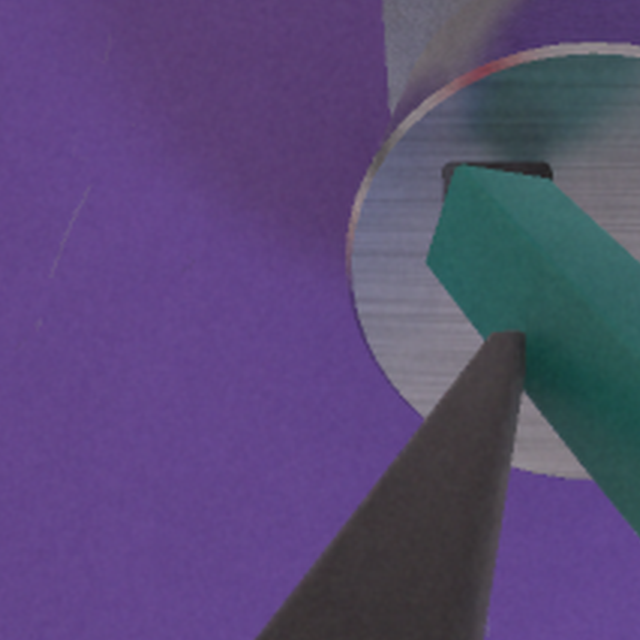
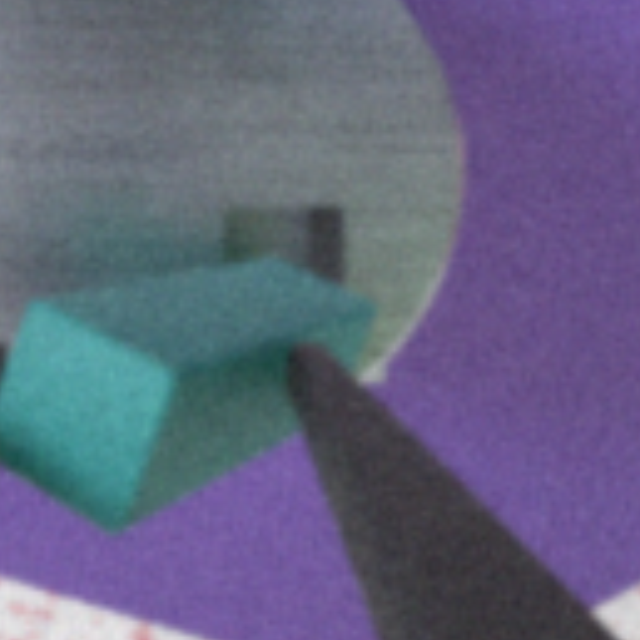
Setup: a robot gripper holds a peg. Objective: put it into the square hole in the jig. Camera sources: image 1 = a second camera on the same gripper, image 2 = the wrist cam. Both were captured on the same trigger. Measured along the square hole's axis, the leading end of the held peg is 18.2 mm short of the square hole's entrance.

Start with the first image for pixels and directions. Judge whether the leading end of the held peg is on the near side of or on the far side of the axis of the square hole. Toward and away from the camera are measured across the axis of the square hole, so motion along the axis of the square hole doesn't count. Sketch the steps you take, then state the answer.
Tip at (488, 221), square hole at (498, 211)
Gap along the axis ≈ 18.2 mm
Pushed straight in, it lands at (497, 170)
Its miss has a component of 40.1 px to the near side
Scale that way ≈ 5.57 px/mm
Offset = 40.1 / 5.57 = 7.2 mm
Final answer: Near side
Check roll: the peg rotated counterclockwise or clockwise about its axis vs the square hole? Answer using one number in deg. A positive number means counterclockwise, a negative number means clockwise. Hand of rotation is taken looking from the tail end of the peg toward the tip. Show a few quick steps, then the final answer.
Across its tip, its midline runs from (472, 268) to (504, 173)
Matched to the square hole, that would run from (490, 266) to (486, 174)
So it's rolled about 21° clockwise
Final answer: -21
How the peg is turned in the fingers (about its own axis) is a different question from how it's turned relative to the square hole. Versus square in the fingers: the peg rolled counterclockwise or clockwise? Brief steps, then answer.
Across its tip, its midline runs from (472, 268) to (504, 173)
Square in the fingers, that would run from (490, 266) to (485, 174)
So it's rolled about 22° clockwise
Final answer: Clockwise
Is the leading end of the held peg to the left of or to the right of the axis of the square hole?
Left
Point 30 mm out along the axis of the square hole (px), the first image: (481, 305)
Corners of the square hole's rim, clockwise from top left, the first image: (441, 161), (552, 161), (554, 259), (447, 259)
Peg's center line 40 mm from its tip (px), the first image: (619, 364)
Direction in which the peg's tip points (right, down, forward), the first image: [-0.44, -0.37, 0.82]
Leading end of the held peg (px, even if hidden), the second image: (302, 334)
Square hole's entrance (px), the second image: (283, 264)
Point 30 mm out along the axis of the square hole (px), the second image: (320, 292)
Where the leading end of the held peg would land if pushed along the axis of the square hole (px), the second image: (282, 313)
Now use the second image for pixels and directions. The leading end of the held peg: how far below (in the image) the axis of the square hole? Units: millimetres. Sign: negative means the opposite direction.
7.3
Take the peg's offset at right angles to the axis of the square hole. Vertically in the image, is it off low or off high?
Low
